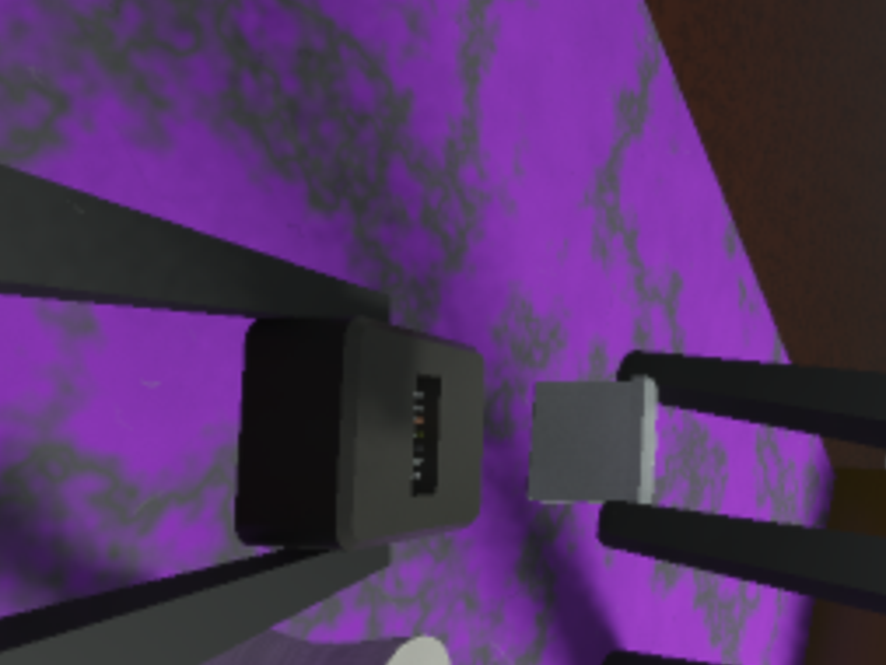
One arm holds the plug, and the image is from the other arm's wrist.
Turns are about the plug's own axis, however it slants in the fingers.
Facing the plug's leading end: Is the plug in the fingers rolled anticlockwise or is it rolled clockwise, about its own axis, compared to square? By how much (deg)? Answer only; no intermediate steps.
16.2 deg clockwise
